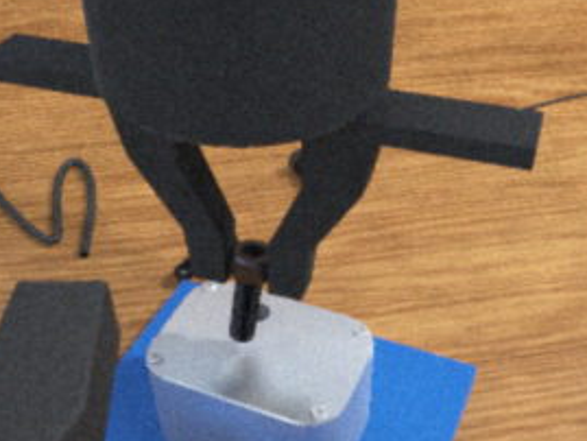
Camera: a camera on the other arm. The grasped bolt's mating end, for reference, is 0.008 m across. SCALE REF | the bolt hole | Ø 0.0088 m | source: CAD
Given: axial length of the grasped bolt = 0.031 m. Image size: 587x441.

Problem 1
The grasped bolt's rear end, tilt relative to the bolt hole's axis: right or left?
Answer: Right
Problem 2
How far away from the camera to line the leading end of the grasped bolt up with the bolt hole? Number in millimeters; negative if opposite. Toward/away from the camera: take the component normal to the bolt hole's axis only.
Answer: 15.1
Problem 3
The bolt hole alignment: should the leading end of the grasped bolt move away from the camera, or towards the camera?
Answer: Away
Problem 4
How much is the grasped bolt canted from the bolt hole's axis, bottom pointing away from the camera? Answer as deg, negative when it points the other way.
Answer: -3
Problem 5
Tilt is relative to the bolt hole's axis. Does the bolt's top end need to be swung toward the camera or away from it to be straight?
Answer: The top end needs to be swung toward the camera.
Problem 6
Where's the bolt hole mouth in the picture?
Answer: [256, 312]
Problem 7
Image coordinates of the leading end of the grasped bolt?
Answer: [241, 334]
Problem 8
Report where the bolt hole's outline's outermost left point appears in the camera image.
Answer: [243, 313]
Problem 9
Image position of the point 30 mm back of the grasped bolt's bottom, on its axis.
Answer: [253, 255]
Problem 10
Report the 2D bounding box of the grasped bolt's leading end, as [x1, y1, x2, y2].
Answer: [228, 325, 254, 343]
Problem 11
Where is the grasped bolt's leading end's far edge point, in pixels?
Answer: [240, 325]
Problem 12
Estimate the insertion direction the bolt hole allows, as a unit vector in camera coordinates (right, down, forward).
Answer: [0.02, 0.71, 0.70]
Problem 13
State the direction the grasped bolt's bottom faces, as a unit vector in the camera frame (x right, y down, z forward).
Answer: [-0.15, 0.75, 0.64]
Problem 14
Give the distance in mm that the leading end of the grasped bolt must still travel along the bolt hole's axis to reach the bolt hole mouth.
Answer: 6.4 mm
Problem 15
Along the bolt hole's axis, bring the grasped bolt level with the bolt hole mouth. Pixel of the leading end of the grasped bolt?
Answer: [243, 348]
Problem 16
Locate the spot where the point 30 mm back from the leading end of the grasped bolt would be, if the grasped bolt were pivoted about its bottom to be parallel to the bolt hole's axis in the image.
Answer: [234, 259]
